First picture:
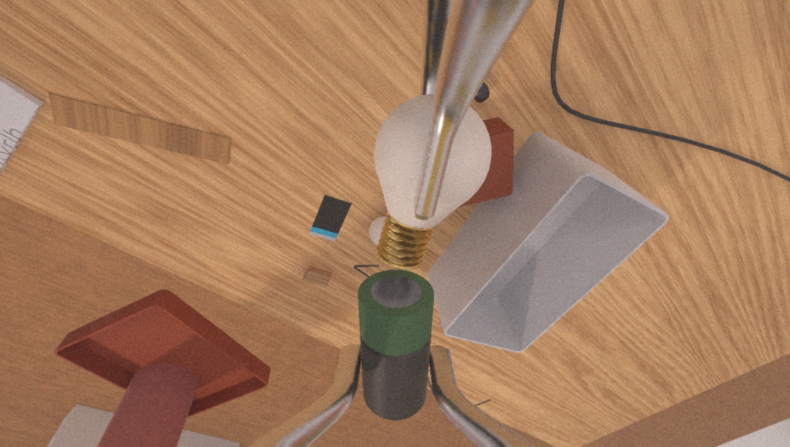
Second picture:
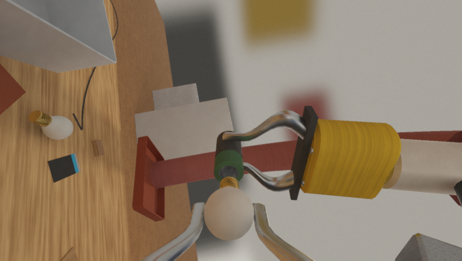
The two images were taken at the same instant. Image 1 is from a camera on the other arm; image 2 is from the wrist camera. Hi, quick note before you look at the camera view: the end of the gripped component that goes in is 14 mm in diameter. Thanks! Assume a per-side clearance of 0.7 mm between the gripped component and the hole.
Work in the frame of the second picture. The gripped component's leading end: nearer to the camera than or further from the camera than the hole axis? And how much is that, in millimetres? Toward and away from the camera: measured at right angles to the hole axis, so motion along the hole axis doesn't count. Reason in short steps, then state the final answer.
The second picture: leading end at (229, 184), hole at (228, 173)
The first picture: leading end at (398, 256), hole at (395, 290)
Let g be the gap along the axis, d the offset away from the second picture's camera, and s the offset to the right in the second picture
s ≈ 0.4 mm
In the second picture it looks 8.0 mm out along the axis: 0.67 g + 0.74 d = 8.0
In the first picture it looks 0.7 mm across the axis (right is positive): -1.0 d + 0.01 s = 0.7
Solving: g = 12.7 mm, d = -0.7 mm
Final answer: Nearer, 0.7 mm
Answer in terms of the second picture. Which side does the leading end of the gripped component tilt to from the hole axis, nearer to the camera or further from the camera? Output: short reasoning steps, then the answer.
Leading end at (229, 184)
30 mm back along its center line: (229, 211)
If it were straight, that would be at (229, 220)
The difference has a component of 8.3 px nearer to the camera
At about 1.1 px/mm, that's 8.3 / 1.1 = 7.5 mm
Its tail end leans asin(7.5 / 30) = 14° that way, so its leading end points further from the camera
Final answer: Further
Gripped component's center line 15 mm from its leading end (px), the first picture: (413, 211)
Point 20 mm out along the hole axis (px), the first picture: (396, 234)
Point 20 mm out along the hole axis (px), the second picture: (228, 192)
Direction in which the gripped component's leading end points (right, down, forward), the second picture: [0.01, -0.28, 0.96]
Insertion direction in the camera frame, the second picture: [0.00, -0.51, 0.86]
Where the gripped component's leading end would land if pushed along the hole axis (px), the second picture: (229, 172)
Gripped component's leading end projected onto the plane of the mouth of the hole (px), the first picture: (398, 291)
